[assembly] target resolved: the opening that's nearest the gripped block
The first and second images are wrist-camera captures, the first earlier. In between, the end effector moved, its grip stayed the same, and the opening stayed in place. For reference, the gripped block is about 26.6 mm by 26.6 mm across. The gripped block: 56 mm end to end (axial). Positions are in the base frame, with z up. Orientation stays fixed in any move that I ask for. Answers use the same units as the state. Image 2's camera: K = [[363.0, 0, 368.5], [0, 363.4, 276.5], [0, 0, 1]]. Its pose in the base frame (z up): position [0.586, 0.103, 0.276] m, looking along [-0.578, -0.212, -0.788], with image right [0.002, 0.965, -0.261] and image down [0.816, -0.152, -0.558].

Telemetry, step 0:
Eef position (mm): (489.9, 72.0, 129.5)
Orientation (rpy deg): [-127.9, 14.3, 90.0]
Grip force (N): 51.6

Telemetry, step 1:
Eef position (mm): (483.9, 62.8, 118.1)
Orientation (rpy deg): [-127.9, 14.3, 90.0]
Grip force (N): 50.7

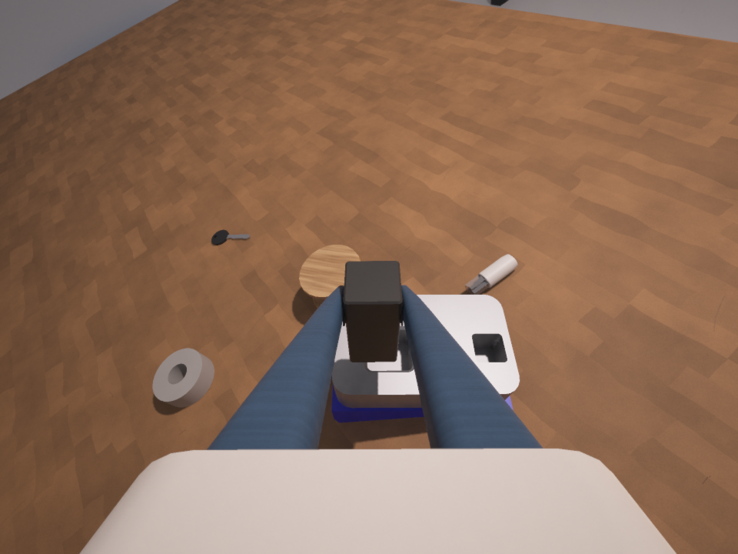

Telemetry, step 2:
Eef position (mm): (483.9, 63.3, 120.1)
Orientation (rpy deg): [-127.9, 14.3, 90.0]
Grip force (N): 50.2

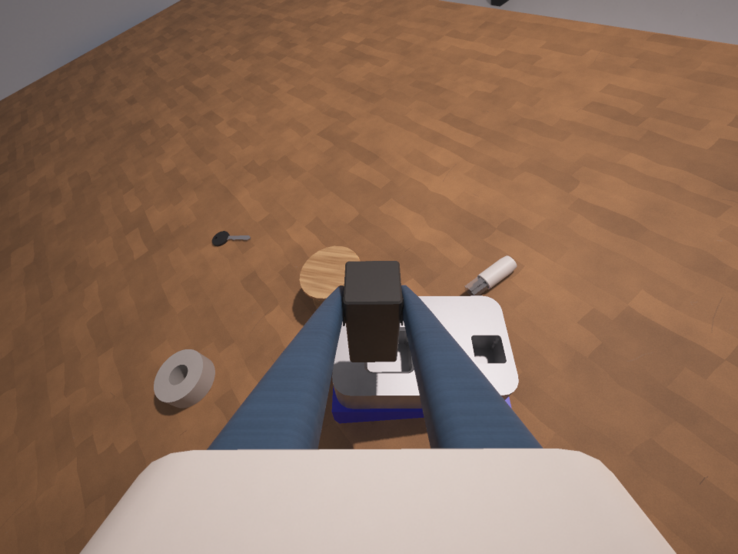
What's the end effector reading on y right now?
63.3
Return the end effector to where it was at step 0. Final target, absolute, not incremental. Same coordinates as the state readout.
(489.9, 72.0, 129.5)
